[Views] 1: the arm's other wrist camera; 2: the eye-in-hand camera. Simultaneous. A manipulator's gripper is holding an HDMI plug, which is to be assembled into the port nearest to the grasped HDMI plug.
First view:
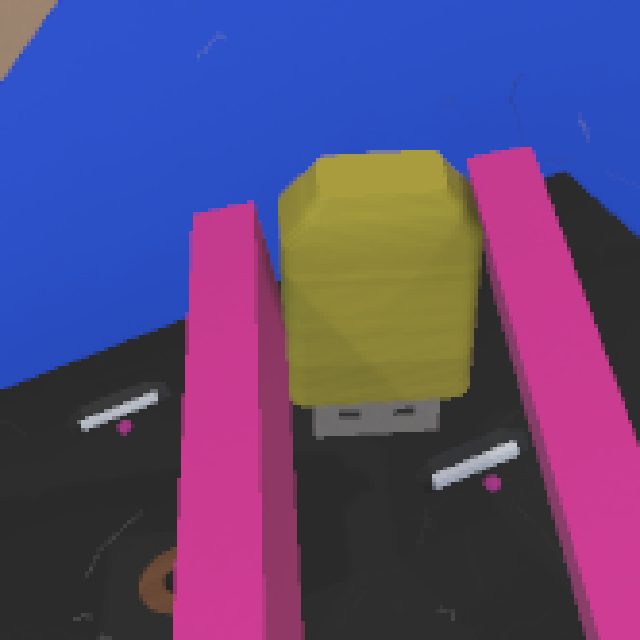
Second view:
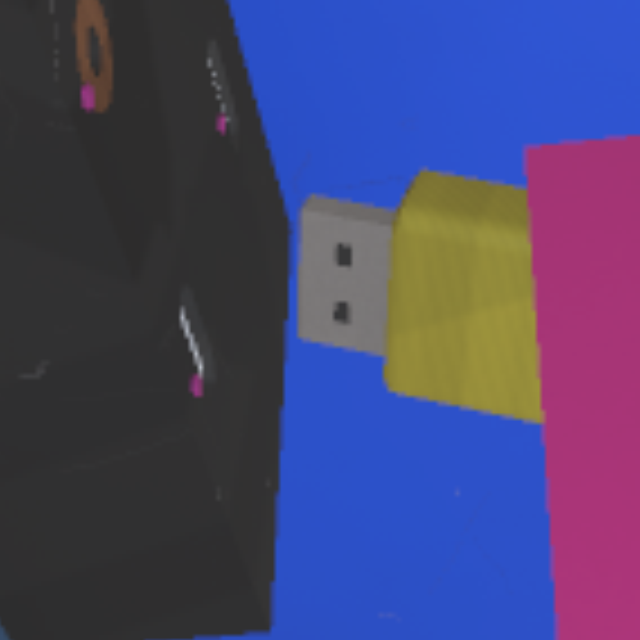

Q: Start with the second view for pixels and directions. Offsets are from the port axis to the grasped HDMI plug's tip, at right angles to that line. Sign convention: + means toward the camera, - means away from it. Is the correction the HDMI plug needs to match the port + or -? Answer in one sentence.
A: The correction is -.
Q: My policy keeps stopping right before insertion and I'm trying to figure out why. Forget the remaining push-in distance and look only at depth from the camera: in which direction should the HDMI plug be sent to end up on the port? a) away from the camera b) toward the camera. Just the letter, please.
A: a
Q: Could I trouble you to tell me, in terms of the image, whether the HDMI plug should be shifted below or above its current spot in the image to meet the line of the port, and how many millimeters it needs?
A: Below, 6 mm
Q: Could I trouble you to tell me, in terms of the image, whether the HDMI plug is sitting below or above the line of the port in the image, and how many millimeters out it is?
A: Above, 6 mm
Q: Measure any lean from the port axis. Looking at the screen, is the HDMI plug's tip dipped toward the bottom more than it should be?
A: No
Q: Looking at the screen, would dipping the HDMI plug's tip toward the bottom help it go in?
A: Yes
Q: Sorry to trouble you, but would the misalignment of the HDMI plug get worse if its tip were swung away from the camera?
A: Yes
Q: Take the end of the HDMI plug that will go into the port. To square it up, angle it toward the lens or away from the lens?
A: Toward the lens
